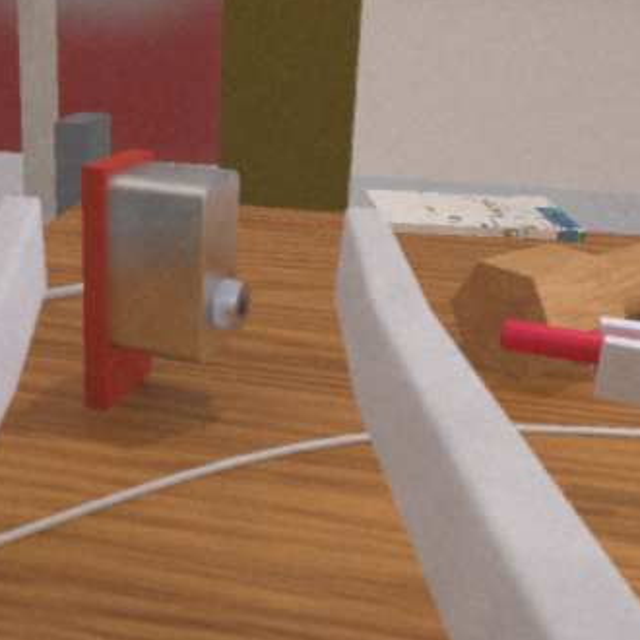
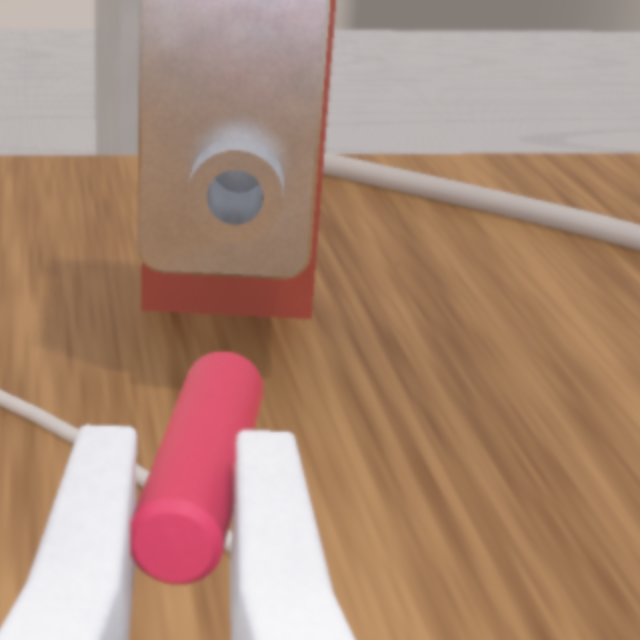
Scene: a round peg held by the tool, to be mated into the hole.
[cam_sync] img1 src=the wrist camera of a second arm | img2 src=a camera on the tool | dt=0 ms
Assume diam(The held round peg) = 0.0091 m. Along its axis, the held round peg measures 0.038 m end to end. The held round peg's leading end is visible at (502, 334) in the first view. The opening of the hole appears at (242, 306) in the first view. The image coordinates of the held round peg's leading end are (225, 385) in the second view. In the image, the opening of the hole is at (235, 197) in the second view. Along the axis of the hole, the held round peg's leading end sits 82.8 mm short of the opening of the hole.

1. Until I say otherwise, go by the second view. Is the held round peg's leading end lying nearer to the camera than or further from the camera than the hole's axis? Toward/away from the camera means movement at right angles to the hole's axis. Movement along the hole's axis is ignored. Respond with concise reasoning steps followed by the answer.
The second view: tip at (225, 385), hole at (235, 197)
The first view: tip at (502, 334), hole at (242, 306)
Let g be the gap along the axis, d the offset away from the second view's camera, and s the offset to the right in the second view
s ≈ 1.6 mm
In the second view it looks 21.5 mm out along the axis: 0.31 g + 0.95 d - 0.01 s = 21.5
In the first view it looks 78.8 mm out along the axis: 0.95 g + 0.1 d + 0.29 s = 78.8
Solving: g = 82.9 mm, d = -4.4 mm
=> Nearer
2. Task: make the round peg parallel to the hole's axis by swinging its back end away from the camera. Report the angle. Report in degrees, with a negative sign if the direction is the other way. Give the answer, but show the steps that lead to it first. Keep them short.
Tip at (225, 385)
30 mm back along its center line: (186, 505)
If it were straight, that would be at (211, 518)
The difference has a component of 9.7 px nearer to the camera
At about 8.8 px/mm, that's 9.7 / 8.8 = 1.1 mm
Its back end leans asin(1.1 / 30) = 2° that way, so its tip points further from the camera
=> 2
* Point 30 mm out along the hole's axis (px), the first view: (329, 321)
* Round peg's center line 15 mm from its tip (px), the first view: (555, 342)
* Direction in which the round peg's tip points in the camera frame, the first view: [-0.88, -0.10, 0.46]
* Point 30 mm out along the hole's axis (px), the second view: (227, 259)
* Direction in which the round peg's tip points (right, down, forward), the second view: [0.15, -0.44, 0.89]
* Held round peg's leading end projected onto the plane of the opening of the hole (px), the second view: (247, 174)
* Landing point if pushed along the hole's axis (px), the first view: (245, 293)
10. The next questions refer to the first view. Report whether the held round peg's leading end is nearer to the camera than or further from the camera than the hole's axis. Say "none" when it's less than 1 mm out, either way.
none
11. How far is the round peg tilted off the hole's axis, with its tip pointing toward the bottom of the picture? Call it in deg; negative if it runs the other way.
1
